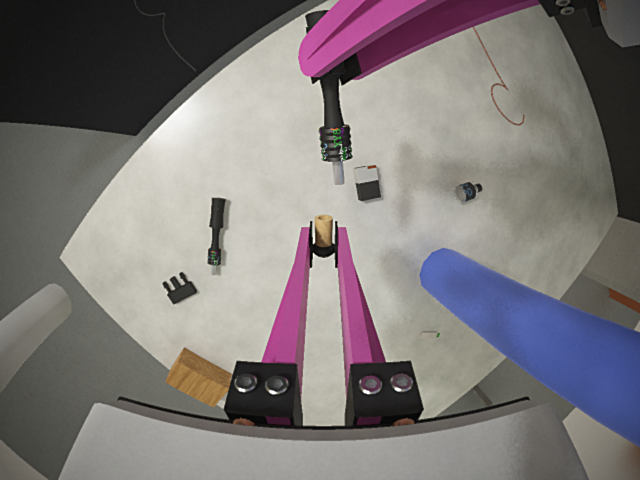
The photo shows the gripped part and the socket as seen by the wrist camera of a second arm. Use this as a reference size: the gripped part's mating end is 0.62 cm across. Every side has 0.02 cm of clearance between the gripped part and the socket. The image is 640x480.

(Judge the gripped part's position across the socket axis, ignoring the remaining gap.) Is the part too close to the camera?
No.
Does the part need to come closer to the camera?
Yes.
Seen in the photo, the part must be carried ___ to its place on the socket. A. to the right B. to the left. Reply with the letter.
B
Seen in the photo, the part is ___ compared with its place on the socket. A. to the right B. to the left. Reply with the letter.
A
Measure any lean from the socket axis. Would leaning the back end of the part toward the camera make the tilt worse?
Yes
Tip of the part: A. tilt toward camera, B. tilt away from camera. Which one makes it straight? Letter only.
A
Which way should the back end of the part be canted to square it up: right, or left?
It should be canted right.
